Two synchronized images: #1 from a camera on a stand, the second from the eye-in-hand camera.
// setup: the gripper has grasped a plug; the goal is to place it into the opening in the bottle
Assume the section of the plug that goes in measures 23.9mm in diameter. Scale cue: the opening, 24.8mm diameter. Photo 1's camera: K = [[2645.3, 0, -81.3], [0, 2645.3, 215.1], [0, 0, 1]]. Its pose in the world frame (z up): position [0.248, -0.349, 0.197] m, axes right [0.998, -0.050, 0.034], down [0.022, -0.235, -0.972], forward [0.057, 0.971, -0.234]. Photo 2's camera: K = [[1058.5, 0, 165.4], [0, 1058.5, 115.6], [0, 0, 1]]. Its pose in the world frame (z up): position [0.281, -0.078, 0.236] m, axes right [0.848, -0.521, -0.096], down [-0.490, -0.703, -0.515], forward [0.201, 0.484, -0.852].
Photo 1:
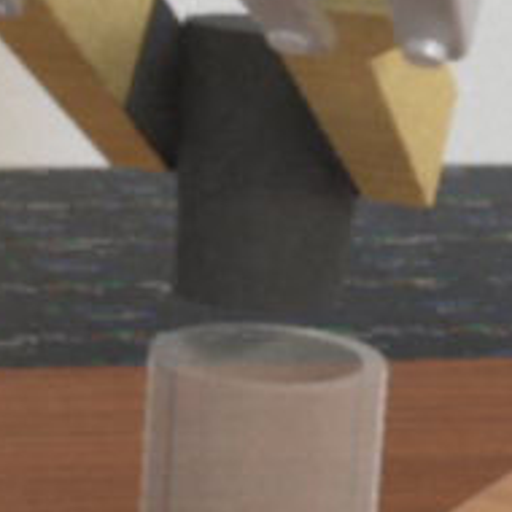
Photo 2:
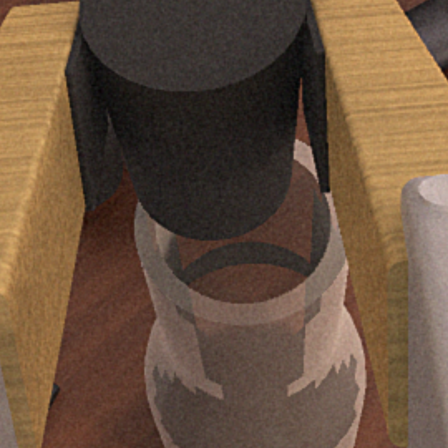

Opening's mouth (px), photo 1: (267, 355)
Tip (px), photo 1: (257, 296)
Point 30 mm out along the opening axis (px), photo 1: (283, 130)
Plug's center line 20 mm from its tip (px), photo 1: (270, 146)
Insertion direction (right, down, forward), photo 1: [-0.03, 0.97, 0.23]
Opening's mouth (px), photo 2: (242, 220)
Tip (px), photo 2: (211, 170)
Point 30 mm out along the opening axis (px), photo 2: (233, 109)
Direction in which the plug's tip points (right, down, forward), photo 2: [0.10, 0.57, 0.82]
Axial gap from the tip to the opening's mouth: 6 mm
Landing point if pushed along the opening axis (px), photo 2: (214, 190)
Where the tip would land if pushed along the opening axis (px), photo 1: (254, 342)

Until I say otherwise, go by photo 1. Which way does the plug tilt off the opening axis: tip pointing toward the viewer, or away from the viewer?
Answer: Toward

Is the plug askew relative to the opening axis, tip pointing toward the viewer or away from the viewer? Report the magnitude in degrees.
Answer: 3.3° toward

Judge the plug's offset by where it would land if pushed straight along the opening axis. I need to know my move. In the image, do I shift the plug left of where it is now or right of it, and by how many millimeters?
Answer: Right of it, 2 mm

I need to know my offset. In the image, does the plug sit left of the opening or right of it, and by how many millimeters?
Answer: Left of it, 2 mm

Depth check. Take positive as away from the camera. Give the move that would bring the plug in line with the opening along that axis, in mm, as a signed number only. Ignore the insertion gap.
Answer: -6
